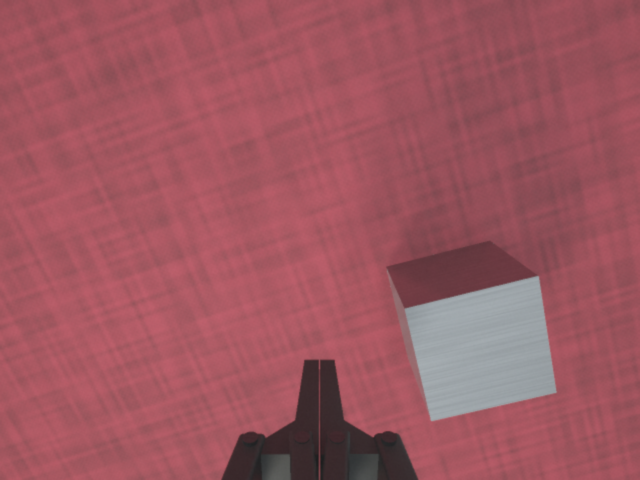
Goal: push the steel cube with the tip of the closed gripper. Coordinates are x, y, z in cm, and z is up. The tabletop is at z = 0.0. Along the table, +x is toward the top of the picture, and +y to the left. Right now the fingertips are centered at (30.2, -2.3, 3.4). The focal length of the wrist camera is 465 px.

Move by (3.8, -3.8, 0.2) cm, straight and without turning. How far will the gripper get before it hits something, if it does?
About 3.4 cm

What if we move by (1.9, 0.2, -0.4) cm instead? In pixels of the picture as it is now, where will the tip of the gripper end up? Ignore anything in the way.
(313, 323)
